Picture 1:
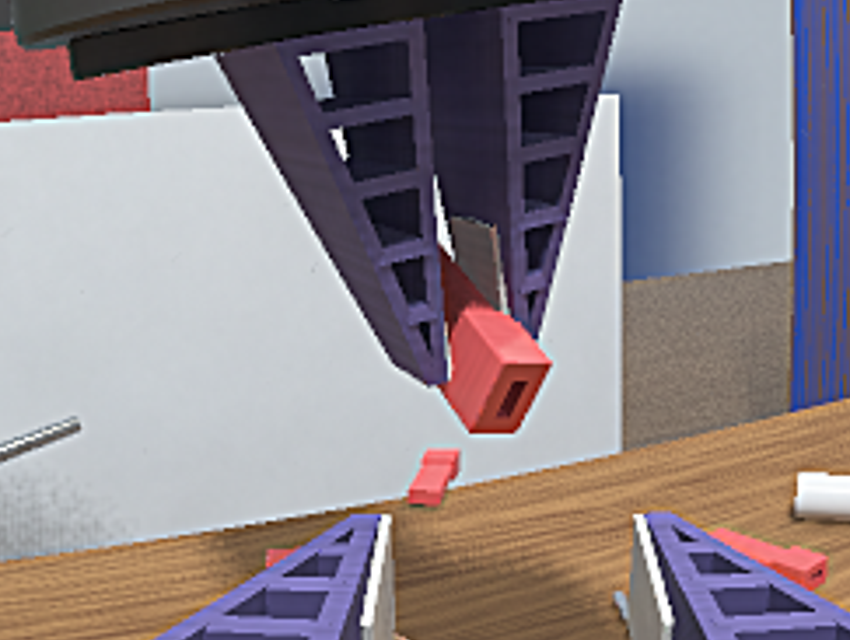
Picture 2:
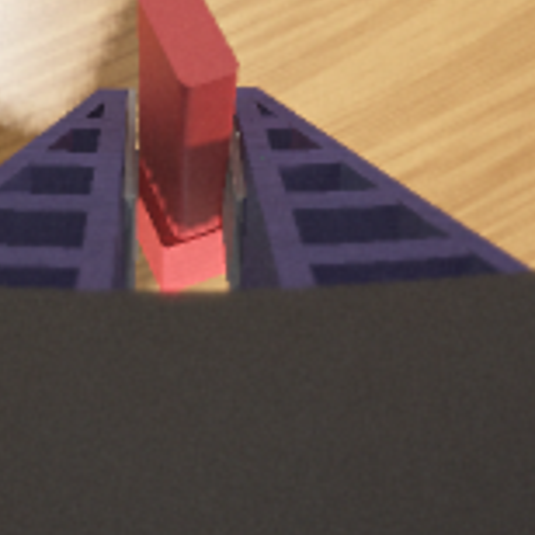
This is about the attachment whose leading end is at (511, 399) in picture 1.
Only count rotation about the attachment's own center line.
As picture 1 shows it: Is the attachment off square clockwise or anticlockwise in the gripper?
clockwise

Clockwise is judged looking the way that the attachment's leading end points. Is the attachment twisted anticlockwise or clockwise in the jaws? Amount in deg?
anticlockwise, 21 degrees

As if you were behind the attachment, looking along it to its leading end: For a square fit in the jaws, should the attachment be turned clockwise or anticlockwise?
clockwise

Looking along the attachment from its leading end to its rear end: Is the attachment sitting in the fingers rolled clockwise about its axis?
yes
